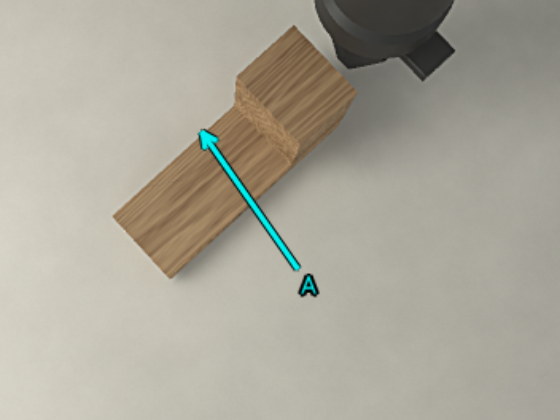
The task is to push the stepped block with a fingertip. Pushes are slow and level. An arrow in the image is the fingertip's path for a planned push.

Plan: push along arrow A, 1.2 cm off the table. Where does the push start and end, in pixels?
From [296, 267] to [202, 133]

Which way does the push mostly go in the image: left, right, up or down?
up

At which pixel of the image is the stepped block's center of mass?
[258, 136]

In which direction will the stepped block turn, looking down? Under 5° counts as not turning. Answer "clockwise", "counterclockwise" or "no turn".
clockwise
